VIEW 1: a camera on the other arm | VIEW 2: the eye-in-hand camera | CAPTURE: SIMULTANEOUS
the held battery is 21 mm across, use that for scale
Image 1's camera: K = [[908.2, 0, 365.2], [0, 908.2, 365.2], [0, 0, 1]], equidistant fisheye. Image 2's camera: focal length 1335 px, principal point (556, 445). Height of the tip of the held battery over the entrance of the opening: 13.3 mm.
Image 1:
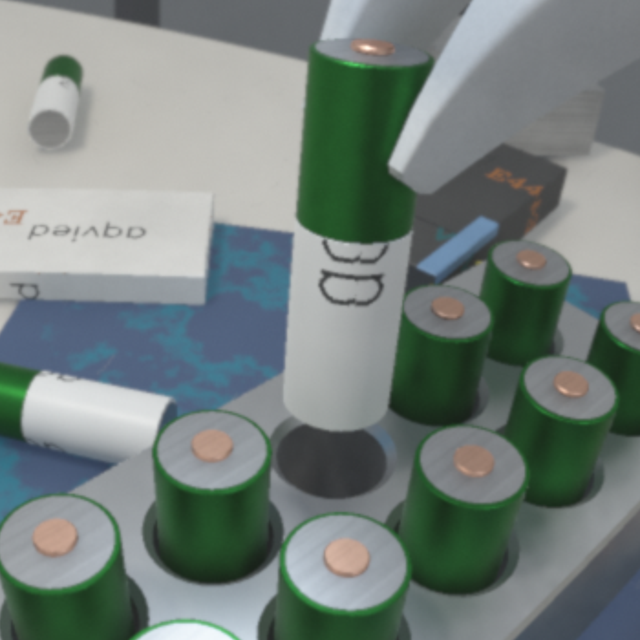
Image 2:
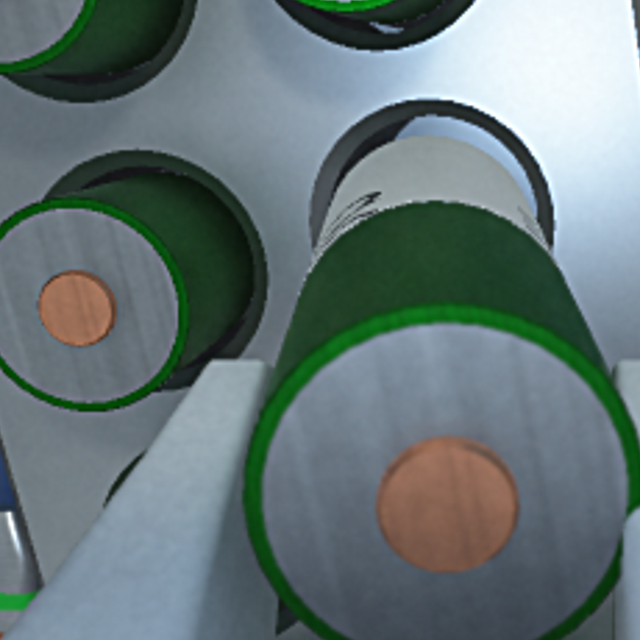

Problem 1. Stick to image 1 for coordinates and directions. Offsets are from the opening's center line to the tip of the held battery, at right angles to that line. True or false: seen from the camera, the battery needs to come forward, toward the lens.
True
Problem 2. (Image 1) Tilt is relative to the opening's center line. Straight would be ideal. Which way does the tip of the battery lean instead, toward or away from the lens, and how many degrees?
Toward the lens, 6.9°
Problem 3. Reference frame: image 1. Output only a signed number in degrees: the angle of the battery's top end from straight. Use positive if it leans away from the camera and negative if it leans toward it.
6.9
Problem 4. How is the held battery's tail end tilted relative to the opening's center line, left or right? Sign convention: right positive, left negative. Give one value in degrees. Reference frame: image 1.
-0.8
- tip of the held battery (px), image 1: (335, 400)
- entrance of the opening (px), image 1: (332, 451)
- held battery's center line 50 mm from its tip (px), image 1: (360, 162)
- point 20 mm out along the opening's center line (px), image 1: (341, 378)
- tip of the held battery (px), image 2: (430, 240)
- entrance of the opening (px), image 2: (432, 225)
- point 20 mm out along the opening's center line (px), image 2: (413, 249)
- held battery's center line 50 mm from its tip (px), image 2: (440, 387)
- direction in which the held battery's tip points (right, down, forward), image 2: [-0.10, -0.34, 0.94]
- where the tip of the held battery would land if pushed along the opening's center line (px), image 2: (441, 225)
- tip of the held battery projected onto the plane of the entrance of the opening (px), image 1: (329, 448)
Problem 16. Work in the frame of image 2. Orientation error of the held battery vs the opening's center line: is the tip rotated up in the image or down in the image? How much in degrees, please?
up, 3.9°
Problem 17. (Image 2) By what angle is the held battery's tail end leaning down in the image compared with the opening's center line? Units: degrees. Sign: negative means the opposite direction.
+3.9
